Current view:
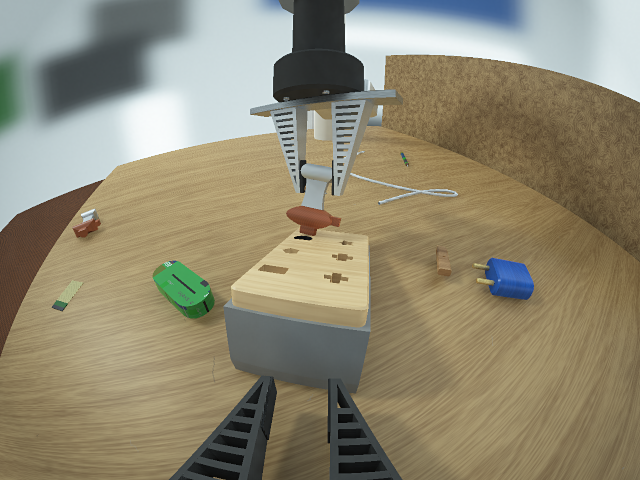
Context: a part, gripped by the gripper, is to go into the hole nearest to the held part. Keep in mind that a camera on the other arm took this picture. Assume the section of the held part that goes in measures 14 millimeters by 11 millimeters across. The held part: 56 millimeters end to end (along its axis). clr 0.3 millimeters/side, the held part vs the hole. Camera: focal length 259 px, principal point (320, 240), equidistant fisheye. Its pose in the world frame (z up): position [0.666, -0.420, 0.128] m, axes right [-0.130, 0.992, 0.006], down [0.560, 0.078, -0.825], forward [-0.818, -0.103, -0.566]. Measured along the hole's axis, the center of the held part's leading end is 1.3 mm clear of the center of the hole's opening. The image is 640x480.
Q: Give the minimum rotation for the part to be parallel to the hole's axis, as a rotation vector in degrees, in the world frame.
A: [7, 4, 2]
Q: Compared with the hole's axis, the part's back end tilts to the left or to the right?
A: right
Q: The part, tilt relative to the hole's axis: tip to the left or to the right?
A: left
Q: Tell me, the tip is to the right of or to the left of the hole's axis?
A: right
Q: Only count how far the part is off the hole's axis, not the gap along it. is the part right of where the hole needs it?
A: yes
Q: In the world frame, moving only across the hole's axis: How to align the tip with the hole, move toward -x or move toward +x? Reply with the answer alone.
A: +x
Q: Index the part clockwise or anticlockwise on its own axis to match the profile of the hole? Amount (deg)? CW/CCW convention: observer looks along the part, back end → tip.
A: Can't tell exactly from this view: probably between 14.0° clockwise and 14.0° anticlockwise. A closer look or another angle would help.
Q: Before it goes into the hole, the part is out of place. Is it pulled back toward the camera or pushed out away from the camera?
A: Pushed out
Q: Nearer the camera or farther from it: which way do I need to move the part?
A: Nearer the camera.
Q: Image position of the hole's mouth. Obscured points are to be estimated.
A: (303, 238)
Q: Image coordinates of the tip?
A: (307, 233)
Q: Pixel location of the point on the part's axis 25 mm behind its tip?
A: (313, 203)
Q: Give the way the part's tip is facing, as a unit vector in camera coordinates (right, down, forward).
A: [-0.20, 0.96, 0.21]
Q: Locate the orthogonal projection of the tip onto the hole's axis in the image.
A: (303, 236)
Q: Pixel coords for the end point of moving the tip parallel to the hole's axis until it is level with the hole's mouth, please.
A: (307, 235)
